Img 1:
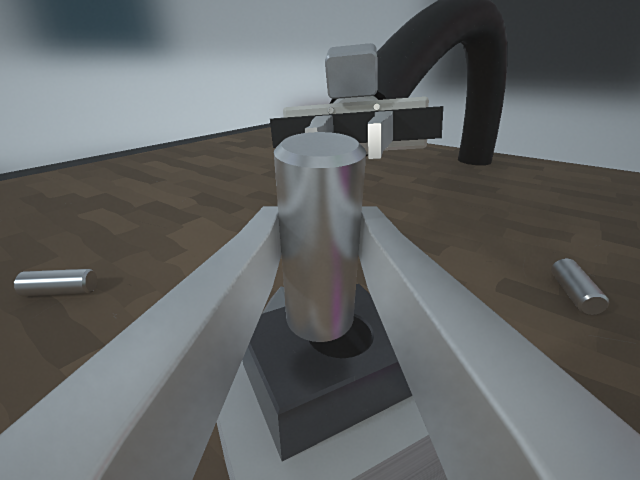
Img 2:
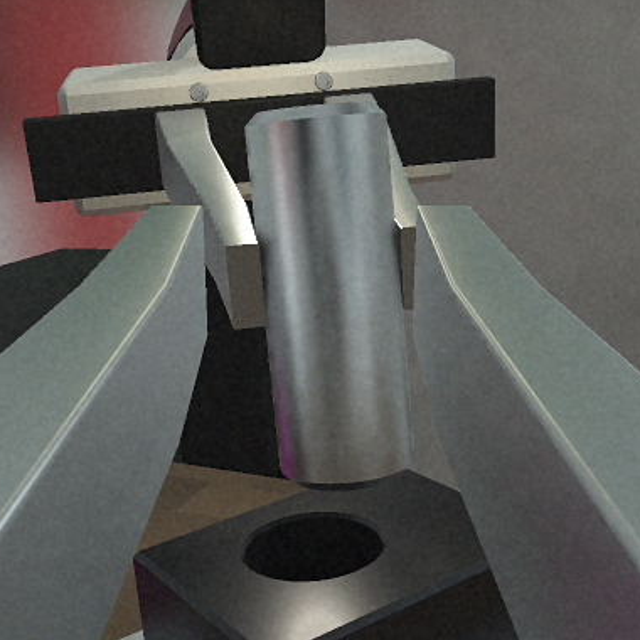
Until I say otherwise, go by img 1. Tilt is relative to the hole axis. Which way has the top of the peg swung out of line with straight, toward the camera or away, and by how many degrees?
Toward the camera, 5°
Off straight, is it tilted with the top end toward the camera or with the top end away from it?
Top toward
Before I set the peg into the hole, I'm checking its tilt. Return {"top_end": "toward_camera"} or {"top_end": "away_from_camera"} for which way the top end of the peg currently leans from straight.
{"top_end": "toward_camera"}
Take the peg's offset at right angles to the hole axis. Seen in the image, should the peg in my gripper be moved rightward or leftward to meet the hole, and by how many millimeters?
Rightward, 7.5 mm
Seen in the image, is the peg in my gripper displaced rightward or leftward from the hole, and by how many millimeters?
Leftward, 7.5 mm
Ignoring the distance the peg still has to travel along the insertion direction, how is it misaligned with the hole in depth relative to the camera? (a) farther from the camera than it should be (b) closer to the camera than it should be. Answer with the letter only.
b
